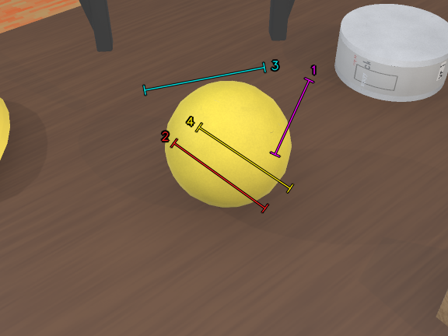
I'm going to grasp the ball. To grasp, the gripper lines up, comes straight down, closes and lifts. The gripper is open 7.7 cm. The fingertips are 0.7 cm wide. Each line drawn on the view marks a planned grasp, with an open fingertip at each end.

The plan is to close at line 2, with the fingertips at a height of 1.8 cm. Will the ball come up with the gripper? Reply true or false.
true
